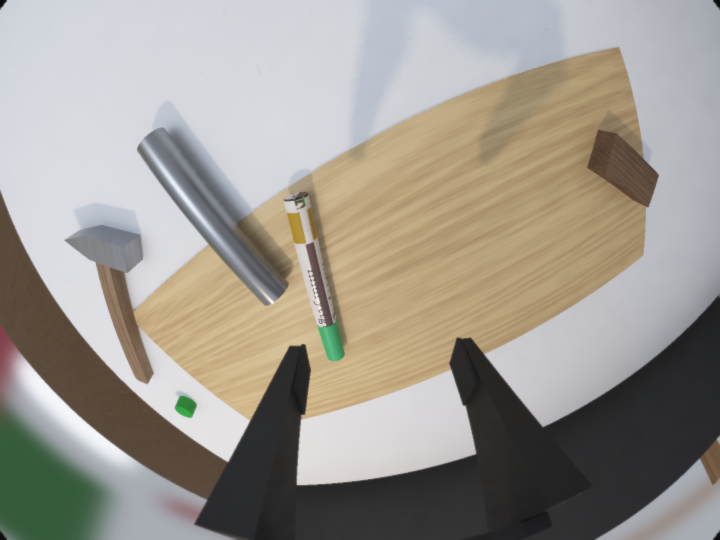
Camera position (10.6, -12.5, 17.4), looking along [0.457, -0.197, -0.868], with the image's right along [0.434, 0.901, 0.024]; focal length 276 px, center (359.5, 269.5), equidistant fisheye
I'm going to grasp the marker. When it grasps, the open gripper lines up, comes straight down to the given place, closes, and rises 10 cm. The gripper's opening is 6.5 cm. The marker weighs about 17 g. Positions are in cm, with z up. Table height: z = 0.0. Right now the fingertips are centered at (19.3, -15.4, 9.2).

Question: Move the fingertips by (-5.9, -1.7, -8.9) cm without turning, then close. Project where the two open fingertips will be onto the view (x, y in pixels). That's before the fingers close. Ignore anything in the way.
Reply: (260, 201) and (358, 196)

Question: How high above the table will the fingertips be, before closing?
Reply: 0.3 cm

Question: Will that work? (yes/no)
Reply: yes

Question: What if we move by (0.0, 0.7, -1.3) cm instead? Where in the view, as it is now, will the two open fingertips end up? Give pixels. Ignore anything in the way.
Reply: (324, 332) and (458, 325)

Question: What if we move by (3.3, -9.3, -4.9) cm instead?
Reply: (240, 367) and (321, 370)

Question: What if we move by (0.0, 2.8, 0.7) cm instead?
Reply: (366, 349) and (512, 336)

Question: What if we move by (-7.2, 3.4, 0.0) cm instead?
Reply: (283, 167) and (490, 168)

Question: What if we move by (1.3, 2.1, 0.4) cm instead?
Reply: (364, 368) and (500, 356)

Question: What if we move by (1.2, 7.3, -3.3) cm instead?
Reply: (452, 277) and (549, 273)

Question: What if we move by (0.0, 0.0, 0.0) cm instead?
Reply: (308, 356) and (452, 350)
